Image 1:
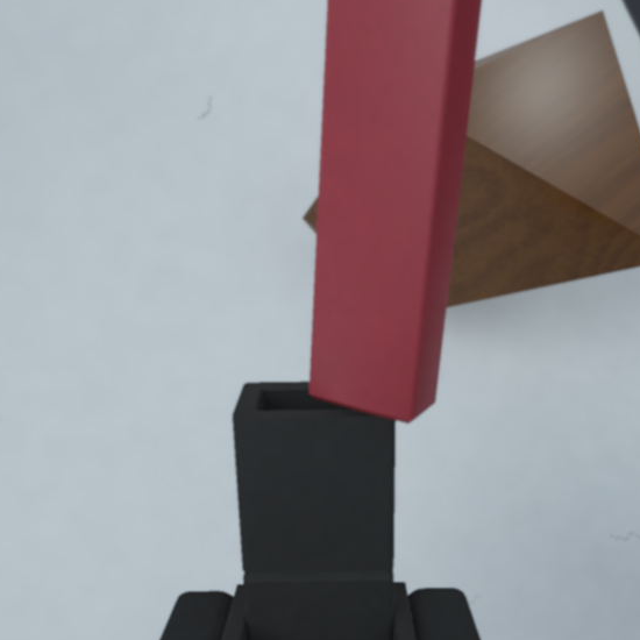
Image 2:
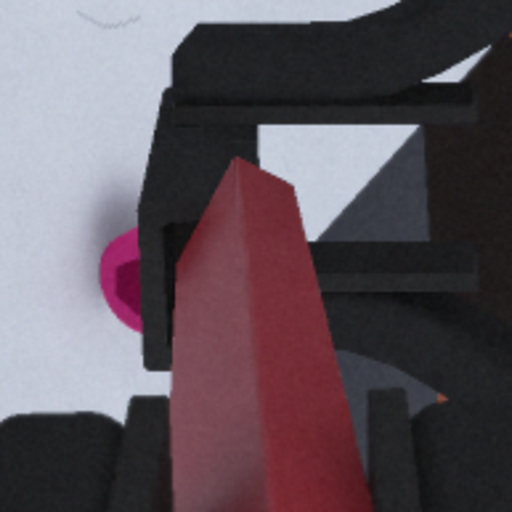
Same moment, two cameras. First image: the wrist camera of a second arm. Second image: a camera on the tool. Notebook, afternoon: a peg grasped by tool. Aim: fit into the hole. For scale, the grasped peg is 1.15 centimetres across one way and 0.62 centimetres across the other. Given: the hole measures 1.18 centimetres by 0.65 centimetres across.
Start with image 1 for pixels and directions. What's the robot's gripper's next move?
Tilt the peg's tail end 4° left, pivoting on its leading end. Twist it 30° counterclockwise, as seen from its tail end. Shift the peg 5.8 mm left and 3.3 mm farther from the camera. Then guide it straight in.

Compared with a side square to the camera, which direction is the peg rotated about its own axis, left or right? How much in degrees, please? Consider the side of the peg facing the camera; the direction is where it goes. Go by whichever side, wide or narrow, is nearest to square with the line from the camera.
25° left

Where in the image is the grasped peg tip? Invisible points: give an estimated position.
(371, 402)

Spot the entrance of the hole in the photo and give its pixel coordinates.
(315, 397)

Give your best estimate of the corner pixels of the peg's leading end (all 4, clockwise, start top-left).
(313, 398), (338, 383), (430, 407), (408, 424)

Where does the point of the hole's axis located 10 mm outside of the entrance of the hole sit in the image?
(312, 304)

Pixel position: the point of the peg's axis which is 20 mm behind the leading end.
(388, 199)

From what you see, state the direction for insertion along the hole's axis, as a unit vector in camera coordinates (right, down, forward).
[0.01, 0.95, 0.32]

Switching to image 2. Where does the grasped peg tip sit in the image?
(235, 225)

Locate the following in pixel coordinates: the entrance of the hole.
(200, 285)

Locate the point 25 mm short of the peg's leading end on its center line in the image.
(242, 310)

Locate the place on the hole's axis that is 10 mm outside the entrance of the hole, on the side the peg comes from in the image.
(197, 328)

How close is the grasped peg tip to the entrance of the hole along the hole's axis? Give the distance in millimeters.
0.6 mm

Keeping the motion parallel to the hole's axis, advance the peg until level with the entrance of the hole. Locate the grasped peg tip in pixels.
(235, 223)

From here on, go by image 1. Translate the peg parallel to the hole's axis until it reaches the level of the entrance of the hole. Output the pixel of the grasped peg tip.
(371, 408)
